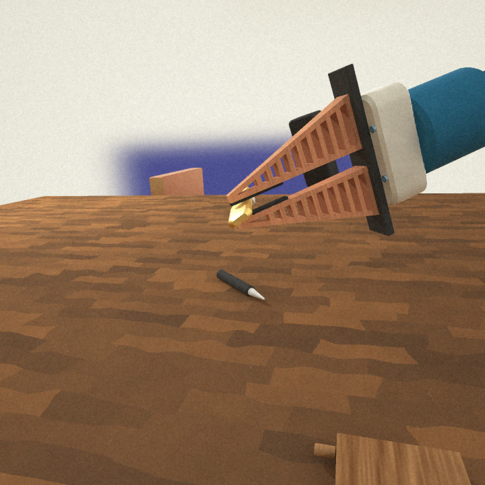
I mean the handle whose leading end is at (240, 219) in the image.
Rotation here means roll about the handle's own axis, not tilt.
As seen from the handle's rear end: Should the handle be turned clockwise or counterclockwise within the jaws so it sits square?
Counterclockwise
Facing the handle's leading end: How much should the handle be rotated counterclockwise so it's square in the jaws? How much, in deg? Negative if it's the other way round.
-17
